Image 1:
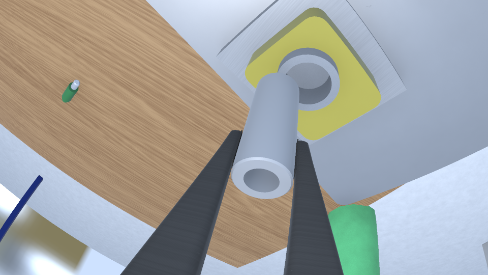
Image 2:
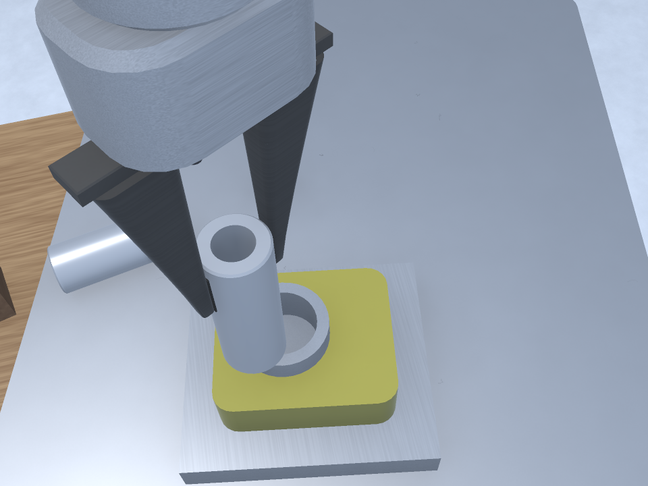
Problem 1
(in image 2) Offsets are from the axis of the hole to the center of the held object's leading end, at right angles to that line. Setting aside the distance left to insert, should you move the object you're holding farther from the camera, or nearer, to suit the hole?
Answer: Farther

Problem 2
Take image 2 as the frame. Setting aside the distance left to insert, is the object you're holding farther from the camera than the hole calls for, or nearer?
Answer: Nearer

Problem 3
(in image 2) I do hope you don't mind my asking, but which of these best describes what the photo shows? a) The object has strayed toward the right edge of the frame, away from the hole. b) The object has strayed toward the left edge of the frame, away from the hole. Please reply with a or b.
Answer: b
